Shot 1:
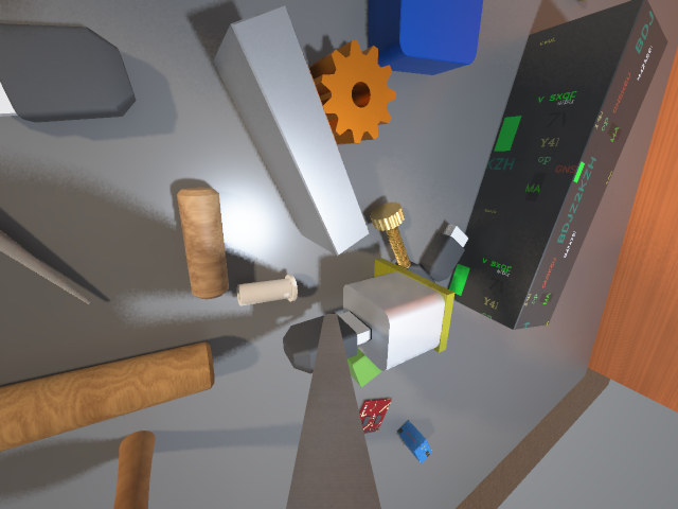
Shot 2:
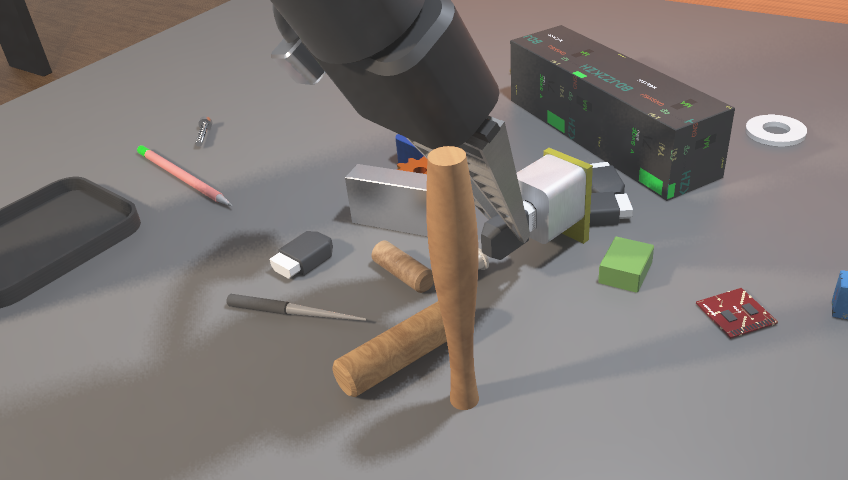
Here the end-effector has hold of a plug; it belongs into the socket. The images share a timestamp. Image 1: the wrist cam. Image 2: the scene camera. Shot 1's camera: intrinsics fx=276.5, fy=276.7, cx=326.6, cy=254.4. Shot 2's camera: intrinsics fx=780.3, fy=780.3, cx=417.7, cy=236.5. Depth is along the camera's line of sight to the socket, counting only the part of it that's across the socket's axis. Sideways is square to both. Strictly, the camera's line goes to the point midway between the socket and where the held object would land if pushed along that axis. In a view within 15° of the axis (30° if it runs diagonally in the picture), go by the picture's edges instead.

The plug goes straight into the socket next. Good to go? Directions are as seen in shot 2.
Yes. It's lined up and straight, so push it straight in.
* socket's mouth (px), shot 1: [359, 327]
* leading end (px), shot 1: [359, 327]
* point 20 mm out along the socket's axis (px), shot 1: [326, 338]
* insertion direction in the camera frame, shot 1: [0.88, -0.18, 0.44]
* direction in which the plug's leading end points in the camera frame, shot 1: [0.88, -0.18, 0.44]
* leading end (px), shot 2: [530, 216]
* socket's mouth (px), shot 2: [530, 216]
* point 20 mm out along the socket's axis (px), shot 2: [508, 230]
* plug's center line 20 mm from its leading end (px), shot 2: [508, 230]
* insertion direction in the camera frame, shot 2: [0.73, -0.45, 0.51]
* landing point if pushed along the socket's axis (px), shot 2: [530, 216]
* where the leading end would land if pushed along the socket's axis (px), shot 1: [359, 327]
